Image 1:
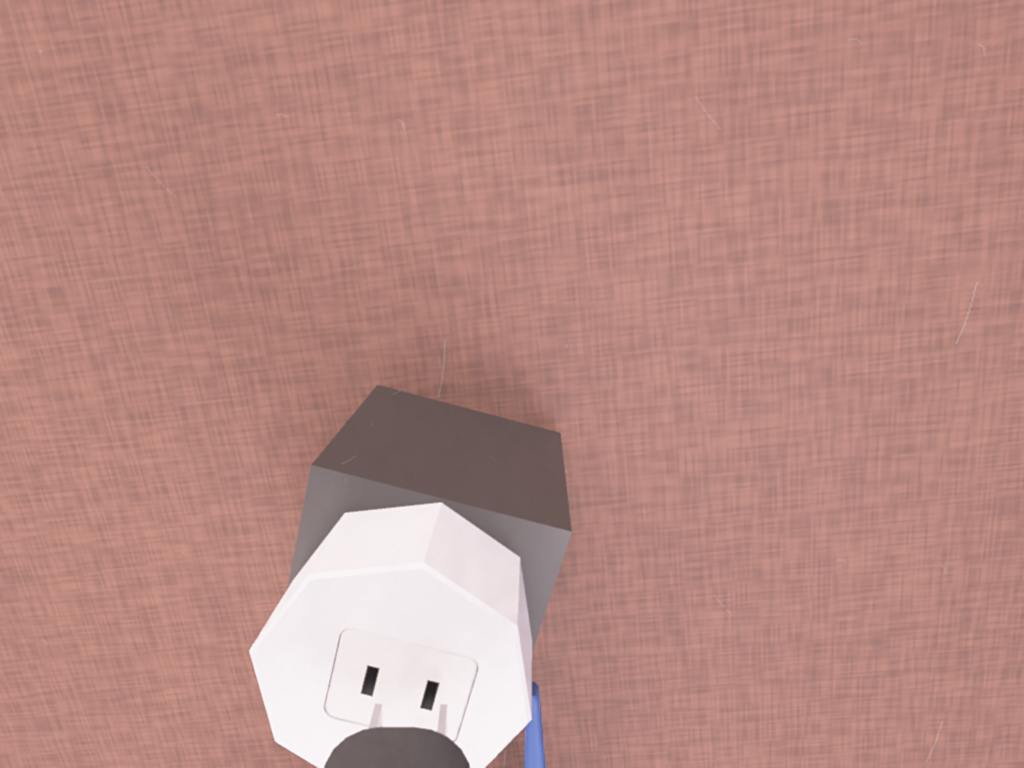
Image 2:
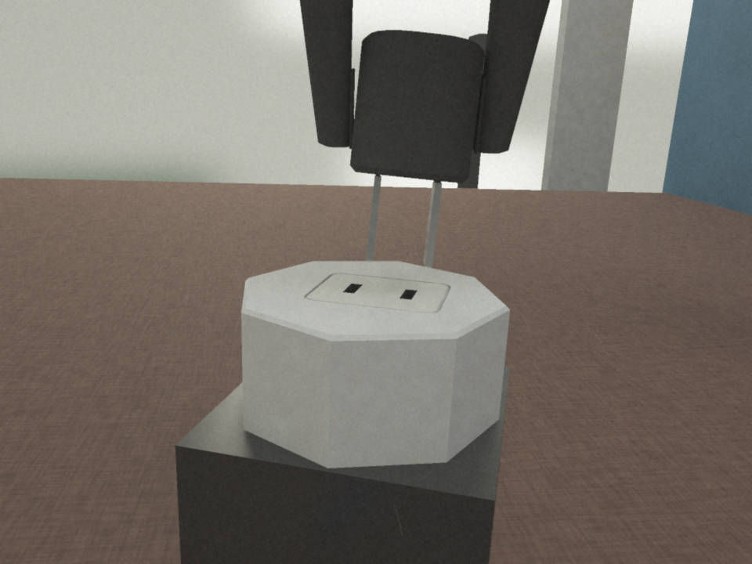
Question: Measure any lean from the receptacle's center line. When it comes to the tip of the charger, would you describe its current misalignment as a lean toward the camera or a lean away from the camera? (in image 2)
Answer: Toward
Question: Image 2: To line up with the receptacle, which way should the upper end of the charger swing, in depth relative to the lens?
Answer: Toward the lens
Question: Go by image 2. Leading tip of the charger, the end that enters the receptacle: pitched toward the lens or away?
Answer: Toward the lens
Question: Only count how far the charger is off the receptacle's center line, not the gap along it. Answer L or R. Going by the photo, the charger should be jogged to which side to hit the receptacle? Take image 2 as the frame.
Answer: L
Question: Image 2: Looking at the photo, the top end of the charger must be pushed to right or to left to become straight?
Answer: left
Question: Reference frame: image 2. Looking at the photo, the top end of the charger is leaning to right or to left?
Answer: right
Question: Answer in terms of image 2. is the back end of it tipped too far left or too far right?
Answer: right
